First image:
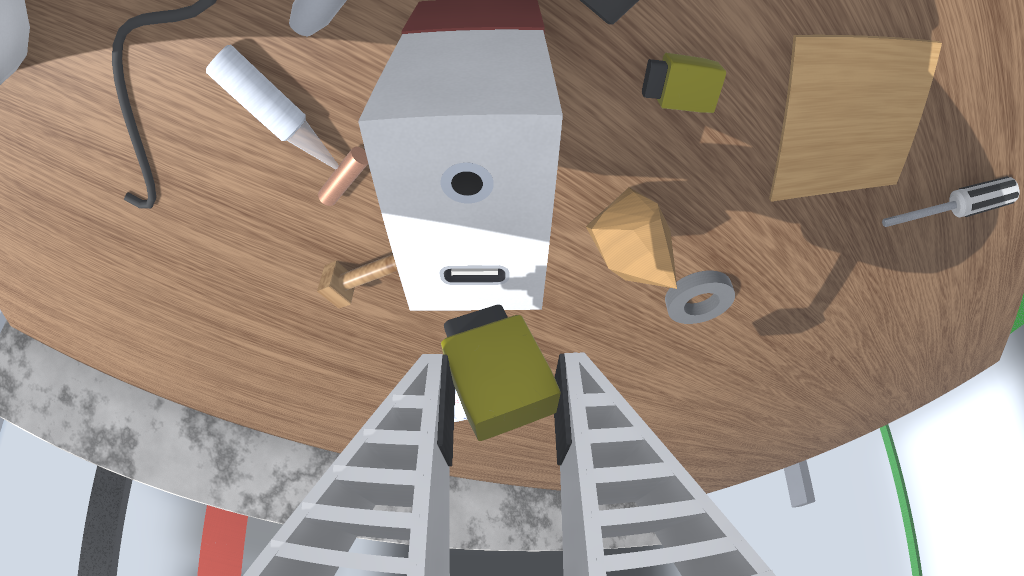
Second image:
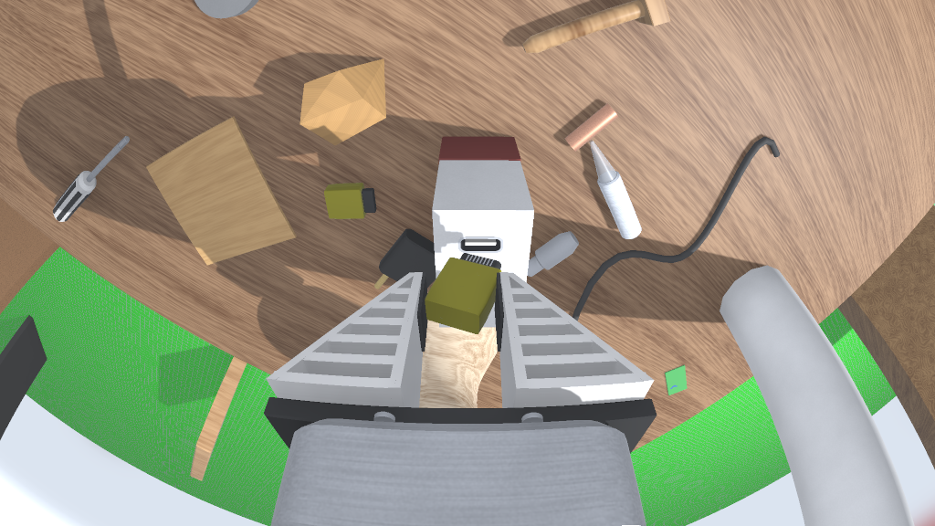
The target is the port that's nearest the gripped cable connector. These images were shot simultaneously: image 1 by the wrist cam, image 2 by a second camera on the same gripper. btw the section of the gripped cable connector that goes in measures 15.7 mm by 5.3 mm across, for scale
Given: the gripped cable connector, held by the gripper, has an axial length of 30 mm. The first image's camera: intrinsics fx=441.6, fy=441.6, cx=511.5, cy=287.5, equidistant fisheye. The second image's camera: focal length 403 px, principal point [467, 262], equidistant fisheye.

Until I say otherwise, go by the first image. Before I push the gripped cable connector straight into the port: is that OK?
Not yet. Swing the gripped cable connector's tail end 21° left and 6° away from the camera, pivoting on its leading end. Move the gripped cable connector 1.2 mm towards the camera. Then guide it straight in.
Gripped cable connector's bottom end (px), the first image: [473, 318]
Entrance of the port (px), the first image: [474, 275]
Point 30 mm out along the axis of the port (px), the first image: [470, 377]
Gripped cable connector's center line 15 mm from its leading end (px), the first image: [494, 365]
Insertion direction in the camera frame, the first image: [-0.02, -0.80, 0.60]
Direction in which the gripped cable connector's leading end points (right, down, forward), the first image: [-0.38, -0.69, 0.61]
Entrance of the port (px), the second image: [480, 245]
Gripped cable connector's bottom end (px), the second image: [481, 261]
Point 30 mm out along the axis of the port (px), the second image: [482, 294]
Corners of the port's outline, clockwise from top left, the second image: [460, 238], [501, 238], [500, 251], [460, 251]
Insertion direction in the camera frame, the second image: [0.00, -0.61, 0.79]
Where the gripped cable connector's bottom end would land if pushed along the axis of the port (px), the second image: [480, 242]
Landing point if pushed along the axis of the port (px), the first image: [474, 278]
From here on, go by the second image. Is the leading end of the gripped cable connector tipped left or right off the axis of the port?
Right
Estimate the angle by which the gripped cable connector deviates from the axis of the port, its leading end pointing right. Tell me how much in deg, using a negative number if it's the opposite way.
21
